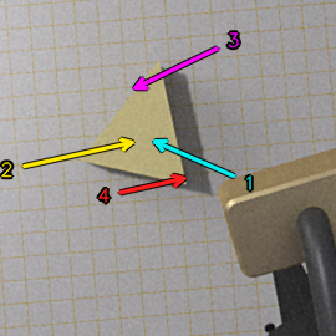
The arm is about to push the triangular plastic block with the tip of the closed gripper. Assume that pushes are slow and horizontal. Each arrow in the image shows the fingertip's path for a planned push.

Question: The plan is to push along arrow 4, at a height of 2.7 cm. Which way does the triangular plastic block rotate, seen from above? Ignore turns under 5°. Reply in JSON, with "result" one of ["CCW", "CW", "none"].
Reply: {"result": "CCW"}
